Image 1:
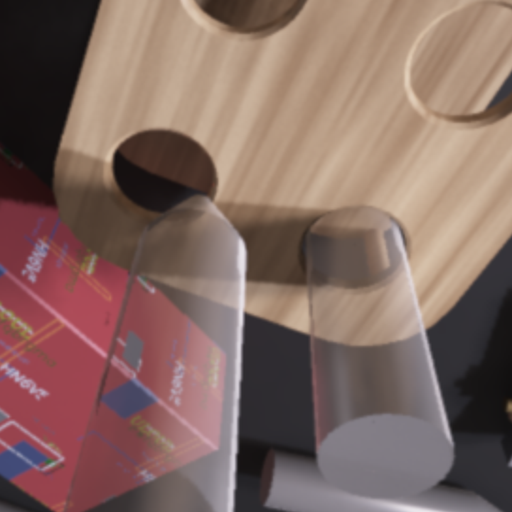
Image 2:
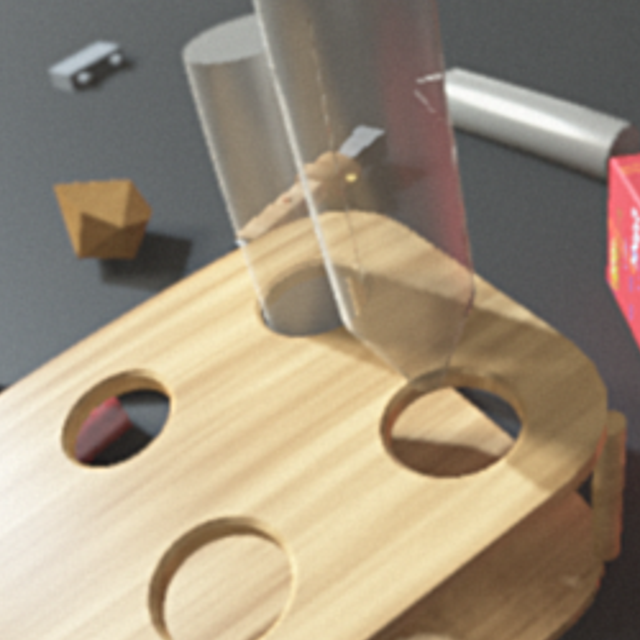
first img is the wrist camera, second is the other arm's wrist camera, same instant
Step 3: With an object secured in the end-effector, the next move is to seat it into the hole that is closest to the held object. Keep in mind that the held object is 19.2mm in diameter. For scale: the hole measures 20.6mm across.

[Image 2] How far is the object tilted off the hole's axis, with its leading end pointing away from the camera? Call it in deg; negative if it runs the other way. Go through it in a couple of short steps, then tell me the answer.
Leading end at (428, 379)
50 mm back along its center line: (362, 88)
If it were straight, that would be at (373, 82)
The difference has a component of 3.8 px towards the camera
At about 3.37 px/mm, that's 3.8 / 3.37 = 1.1 mm
Its tail end leans asin(1.1 / 50) = 1° that way, so its leading end points away from the camera
Final answer: 1

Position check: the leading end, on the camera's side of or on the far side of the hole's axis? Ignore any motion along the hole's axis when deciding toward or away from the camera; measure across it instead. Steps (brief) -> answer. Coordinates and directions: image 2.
Image 2: leading end at (428, 379), hole at (453, 419)
Image 1: leading end at (199, 205), hole at (160, 180)
Let g be the gap along the axis, d the offset away from image 2's camera, and s the offset to the right in image 2
s ≈ -2.5 mm
In image 2 it looks 6.8 mm out along the axis: 0.67 g + 0.75 d + 0.01 s = 6.8
In image 1 it looks 8.7 mm across the axis (right is positive): 0.81 d - 0.58 s = 8.7
Solving: g = 0.2 mm, d = 9.0 mm
Final answer: Far side

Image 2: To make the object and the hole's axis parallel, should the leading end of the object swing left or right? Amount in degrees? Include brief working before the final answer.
Leading end at (428, 379)
50 mm back along its center line: (362, 88)
If it were straight, that would be at (373, 82)
The difference has a component of 10.8 px left
At about 8.62 px/mm, that's 10.8 / 8.62 = 1.3 mm
Its tail end leans asin(1.3 / 50) = 1° that way, so its leading end points right
Final answer: 1 degree left
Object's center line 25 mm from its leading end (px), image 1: (186, 282)
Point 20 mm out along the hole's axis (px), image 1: (144, 240)
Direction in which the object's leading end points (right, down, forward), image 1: [0.09, -0.57, 0.82]
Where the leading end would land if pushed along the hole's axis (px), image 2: (428, 380)
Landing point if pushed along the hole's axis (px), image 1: (199, 204)

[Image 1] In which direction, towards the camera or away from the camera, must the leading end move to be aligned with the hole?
Towards

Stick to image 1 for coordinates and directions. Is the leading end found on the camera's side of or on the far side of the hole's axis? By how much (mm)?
3.7 mm to the far side
